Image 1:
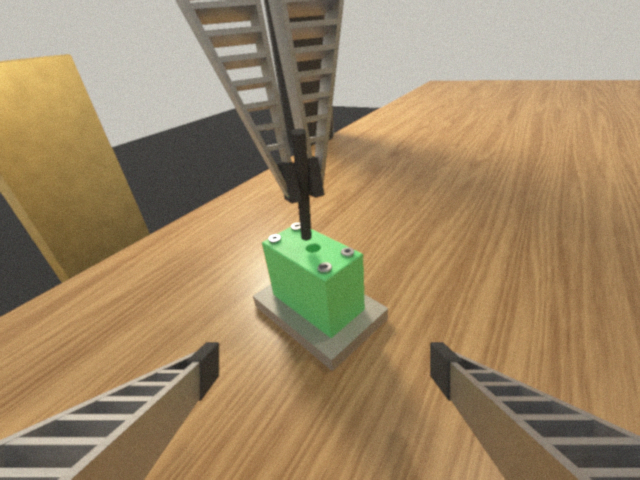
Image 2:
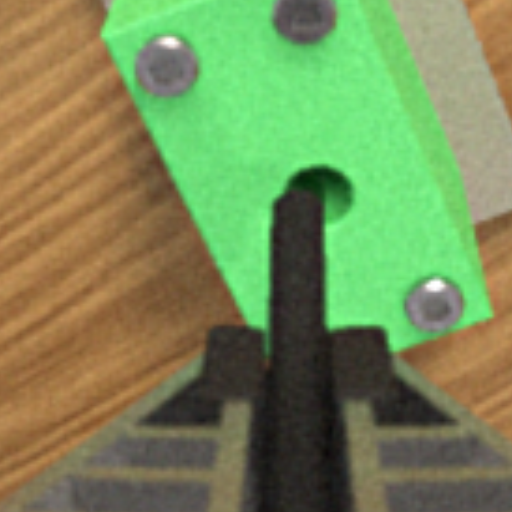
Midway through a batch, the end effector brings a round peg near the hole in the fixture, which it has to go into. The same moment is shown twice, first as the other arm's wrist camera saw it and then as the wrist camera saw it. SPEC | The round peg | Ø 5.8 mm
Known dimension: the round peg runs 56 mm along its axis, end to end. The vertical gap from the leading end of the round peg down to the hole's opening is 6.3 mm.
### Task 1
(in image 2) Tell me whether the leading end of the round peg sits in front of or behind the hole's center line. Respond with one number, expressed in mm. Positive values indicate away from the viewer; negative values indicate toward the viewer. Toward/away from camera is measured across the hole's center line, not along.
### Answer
-2
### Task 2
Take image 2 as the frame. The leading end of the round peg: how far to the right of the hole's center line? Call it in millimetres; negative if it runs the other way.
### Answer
-2
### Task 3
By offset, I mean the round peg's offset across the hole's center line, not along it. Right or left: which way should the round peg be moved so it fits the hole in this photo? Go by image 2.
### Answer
right
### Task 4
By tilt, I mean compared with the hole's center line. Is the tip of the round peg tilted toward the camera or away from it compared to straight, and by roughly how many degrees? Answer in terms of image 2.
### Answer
Toward the camera, 9°
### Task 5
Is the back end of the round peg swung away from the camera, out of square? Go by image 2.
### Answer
Yes
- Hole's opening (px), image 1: (313, 247)
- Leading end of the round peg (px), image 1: (306, 237)
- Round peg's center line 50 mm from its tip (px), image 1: (299, 146)
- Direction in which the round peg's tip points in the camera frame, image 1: [0.02, 0.75, 0.66]
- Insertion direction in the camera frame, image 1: [0.08, 0.84, 0.53]
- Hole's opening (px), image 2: (318, 198)
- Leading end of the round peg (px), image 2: (297, 211)
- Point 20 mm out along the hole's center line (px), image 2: (320, 294)
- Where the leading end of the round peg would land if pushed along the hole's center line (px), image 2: (297, 183)
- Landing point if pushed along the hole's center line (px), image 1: (307, 247)
